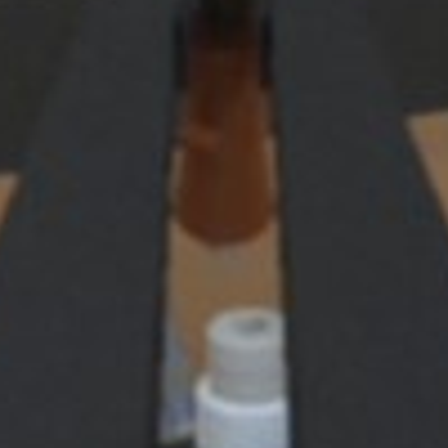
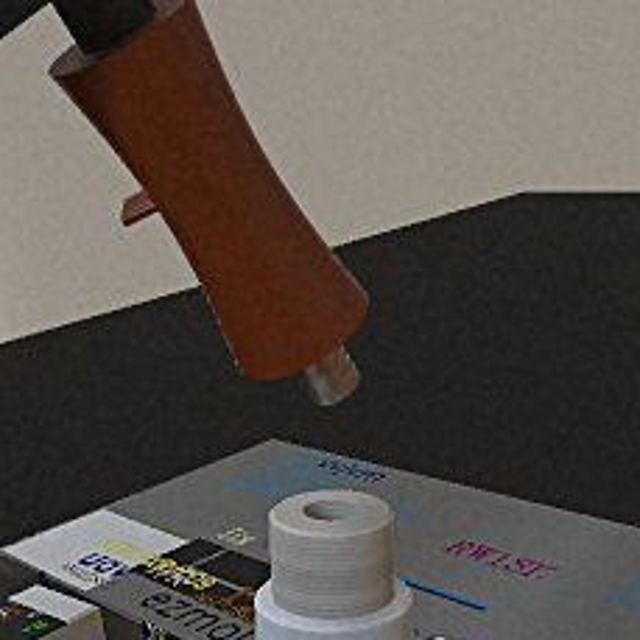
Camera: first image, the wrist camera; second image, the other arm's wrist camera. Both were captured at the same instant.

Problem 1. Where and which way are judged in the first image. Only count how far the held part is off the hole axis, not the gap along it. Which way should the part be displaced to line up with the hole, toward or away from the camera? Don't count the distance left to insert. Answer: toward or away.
toward
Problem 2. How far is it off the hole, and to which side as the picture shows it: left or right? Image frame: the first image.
3 mm to the left
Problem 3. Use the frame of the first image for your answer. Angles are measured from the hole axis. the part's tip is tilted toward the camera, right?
no
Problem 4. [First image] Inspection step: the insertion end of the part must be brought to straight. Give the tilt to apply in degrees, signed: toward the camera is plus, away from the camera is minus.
31°
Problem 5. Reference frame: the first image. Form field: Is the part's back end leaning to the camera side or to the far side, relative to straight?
The back end leans 31° to the camera side.
